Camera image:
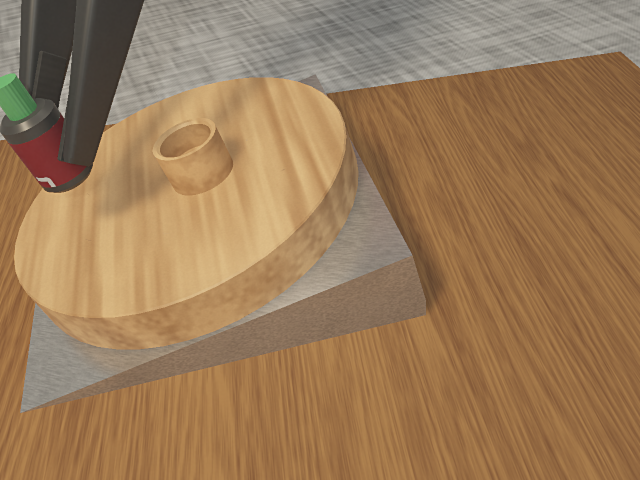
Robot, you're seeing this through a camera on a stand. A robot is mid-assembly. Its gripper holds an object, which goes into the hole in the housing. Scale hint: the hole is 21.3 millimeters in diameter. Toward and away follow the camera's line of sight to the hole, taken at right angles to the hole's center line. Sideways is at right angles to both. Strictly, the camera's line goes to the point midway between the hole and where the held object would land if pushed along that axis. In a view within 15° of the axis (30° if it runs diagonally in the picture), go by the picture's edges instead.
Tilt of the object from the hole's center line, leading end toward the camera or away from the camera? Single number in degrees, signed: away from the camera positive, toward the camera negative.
0
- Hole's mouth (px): (183, 138)
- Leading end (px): (70, 178)
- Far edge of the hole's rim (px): (175, 128)
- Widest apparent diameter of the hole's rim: 55 px
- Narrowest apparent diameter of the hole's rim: 26 px
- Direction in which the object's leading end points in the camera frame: [0.30, 0.69, 0.66]
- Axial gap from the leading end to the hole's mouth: 7 mm
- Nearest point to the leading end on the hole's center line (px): (175, 123)
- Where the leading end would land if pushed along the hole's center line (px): (81, 192)
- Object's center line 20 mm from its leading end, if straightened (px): (40, 135)
